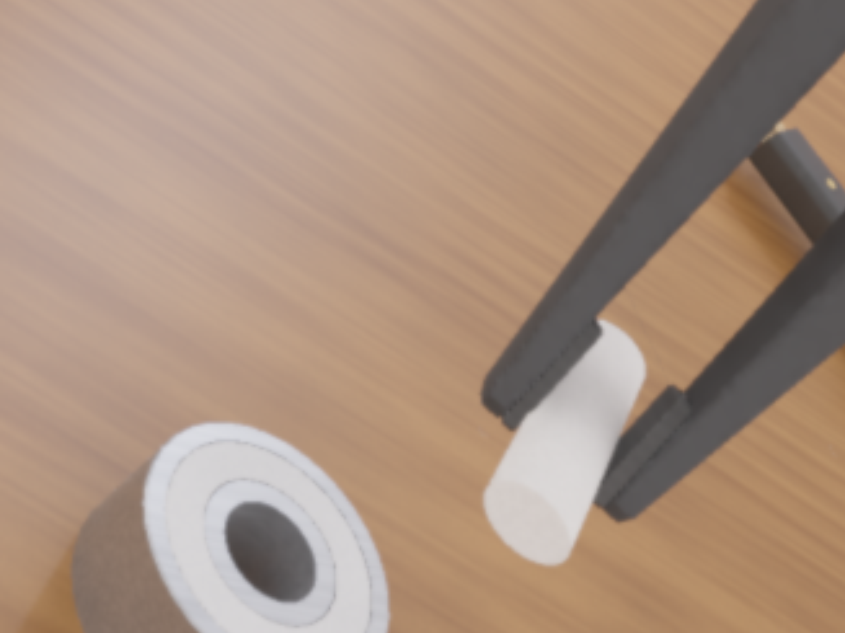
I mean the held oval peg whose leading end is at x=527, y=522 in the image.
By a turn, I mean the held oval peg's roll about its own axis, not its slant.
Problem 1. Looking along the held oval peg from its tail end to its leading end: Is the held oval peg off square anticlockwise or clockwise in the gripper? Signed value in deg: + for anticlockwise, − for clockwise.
4

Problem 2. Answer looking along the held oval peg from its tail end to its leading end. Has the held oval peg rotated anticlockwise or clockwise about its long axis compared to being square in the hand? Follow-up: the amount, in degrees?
4° anticlockwise
